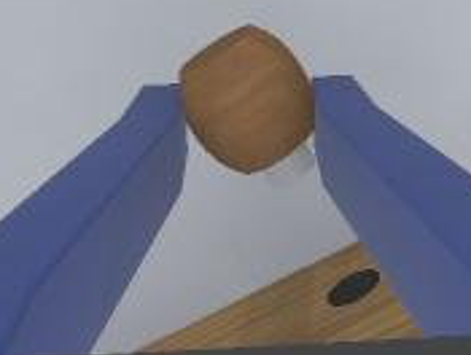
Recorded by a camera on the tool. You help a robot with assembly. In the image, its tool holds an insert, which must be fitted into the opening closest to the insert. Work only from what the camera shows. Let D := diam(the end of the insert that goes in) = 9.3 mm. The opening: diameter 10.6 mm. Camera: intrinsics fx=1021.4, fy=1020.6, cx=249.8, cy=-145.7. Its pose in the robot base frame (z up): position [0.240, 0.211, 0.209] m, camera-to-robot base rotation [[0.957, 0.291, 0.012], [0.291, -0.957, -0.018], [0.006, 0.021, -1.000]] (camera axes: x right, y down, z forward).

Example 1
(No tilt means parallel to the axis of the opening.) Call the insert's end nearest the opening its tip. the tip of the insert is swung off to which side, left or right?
right

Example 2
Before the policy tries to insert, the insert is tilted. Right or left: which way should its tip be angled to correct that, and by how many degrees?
Left, 6 degrees

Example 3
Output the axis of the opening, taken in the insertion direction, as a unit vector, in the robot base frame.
[0.69, -0.73, 0.00]

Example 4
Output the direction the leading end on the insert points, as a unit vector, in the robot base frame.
[0.75, -0.66, -0.01]

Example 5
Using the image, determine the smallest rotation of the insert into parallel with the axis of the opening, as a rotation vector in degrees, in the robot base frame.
[0, 0, -6]
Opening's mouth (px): (353, 287)
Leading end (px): (294, 173)
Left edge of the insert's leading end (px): (274, 187)
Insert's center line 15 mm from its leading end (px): (250, 104)
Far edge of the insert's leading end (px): (291, 167)
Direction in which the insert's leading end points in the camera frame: [0.53, 0.85, 0.03]
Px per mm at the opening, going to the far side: 2.4
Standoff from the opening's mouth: 24.2 mm
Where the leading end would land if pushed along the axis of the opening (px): (353, 292)
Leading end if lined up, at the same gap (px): (294, 170)
